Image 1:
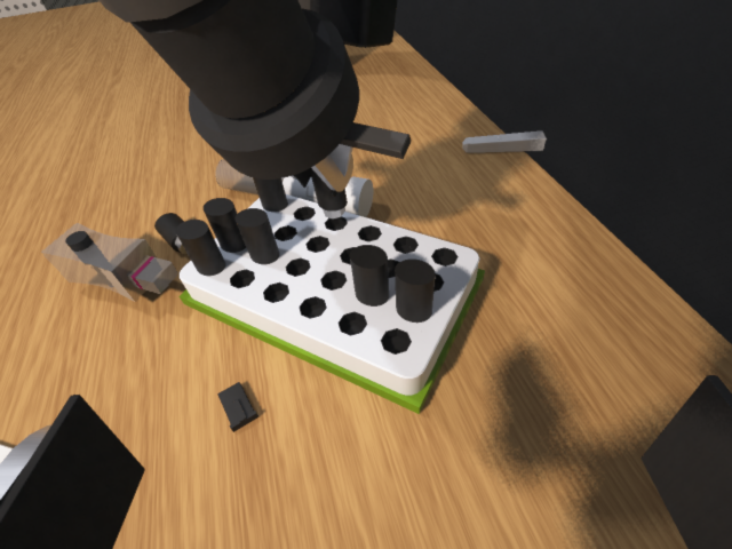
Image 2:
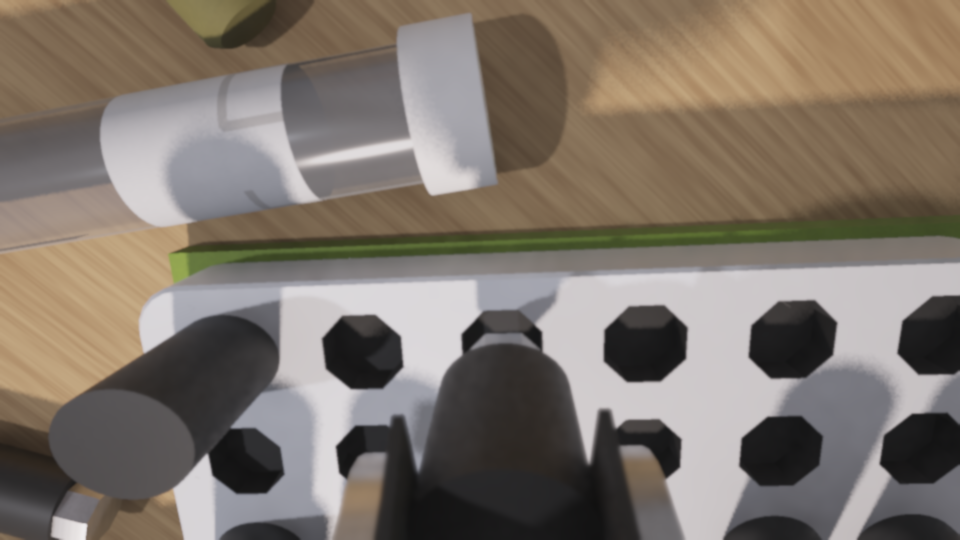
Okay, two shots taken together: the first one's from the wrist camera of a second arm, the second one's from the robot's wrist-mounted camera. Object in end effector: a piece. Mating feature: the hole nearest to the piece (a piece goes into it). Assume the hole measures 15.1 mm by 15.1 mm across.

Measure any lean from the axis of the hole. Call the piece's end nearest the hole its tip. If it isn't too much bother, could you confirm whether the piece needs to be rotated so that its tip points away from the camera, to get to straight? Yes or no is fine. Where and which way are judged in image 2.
Yes

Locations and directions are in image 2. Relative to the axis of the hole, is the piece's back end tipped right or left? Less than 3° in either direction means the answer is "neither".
neither

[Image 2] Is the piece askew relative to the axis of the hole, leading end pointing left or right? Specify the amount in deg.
Right, 0.9°

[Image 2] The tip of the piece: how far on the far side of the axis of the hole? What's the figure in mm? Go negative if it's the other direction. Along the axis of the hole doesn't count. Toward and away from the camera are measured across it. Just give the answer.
0.0
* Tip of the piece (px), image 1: (334, 211)
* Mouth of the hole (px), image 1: (335, 223)
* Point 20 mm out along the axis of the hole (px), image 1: (331, 198)
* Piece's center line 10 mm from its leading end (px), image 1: (331, 199)
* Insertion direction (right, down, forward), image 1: [0.08, 0.65, 0.75]
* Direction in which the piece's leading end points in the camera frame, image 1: [0.11, 0.64, 0.76]
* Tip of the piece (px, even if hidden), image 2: (504, 371)
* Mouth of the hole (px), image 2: (502, 348)
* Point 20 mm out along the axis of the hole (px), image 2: (503, 400)
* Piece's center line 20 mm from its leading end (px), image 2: (504, 439)
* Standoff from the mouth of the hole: 9.9 mm
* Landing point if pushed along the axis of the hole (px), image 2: (504, 348)
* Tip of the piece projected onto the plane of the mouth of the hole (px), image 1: (336, 223)
